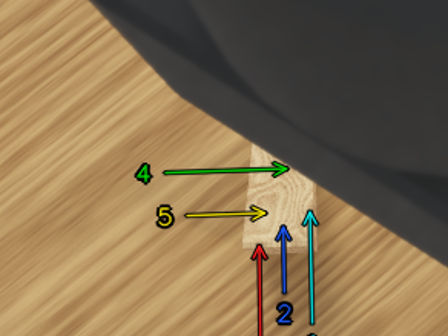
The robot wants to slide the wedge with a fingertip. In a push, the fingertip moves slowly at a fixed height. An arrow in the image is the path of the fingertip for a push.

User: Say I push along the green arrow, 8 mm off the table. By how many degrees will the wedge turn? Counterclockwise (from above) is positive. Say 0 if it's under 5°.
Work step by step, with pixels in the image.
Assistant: The push goes from [165, 172] to [286, 168].
In the image, it goes mostly right.
The center of mass is at [282, 210].
The push's line passes above the center of mass.
Pushing right, above the center of mass, turns it clockwise.
Answer: -48
